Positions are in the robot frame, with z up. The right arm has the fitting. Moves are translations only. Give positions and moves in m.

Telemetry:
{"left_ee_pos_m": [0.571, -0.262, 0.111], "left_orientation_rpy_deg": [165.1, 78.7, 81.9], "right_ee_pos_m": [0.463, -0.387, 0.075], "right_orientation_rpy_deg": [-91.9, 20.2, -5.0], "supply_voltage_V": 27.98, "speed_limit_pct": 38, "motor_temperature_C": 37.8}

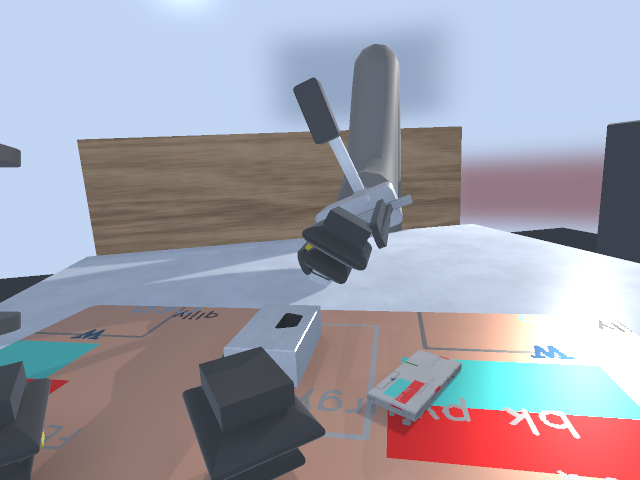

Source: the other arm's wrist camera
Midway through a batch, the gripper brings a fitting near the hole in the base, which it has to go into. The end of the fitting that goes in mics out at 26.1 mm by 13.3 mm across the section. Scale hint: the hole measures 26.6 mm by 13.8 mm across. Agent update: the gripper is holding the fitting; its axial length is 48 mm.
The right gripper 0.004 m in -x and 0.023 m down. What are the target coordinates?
[0.459, -0.387, 0.052]
